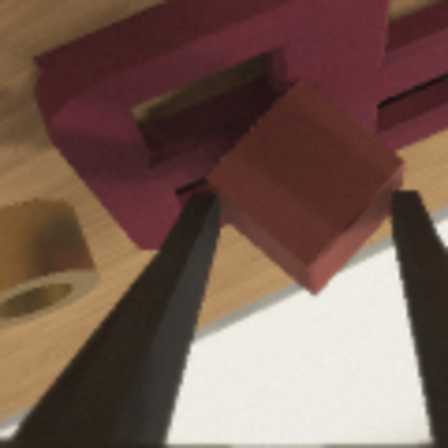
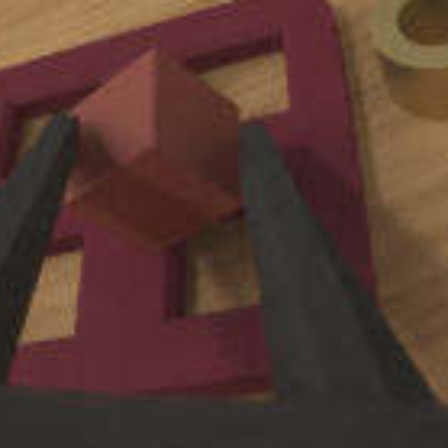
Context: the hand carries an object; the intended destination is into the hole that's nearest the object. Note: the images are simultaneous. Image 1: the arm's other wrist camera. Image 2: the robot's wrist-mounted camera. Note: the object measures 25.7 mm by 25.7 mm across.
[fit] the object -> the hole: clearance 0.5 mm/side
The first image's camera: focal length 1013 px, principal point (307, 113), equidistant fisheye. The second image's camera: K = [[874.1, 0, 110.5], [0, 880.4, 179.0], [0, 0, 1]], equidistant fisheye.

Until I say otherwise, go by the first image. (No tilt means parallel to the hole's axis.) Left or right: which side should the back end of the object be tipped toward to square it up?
Left

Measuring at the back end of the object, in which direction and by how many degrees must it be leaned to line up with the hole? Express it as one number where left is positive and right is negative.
+24°

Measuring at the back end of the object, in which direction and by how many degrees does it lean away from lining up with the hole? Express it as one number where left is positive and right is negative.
-24°

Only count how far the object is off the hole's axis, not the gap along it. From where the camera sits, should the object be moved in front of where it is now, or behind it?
in front

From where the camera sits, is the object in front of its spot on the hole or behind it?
behind

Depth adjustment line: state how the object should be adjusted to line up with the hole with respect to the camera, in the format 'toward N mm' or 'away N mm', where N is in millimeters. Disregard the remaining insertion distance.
toward 14.4 mm

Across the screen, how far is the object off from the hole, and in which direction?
5.1 mm to the right

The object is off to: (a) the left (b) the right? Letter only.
b

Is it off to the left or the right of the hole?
right
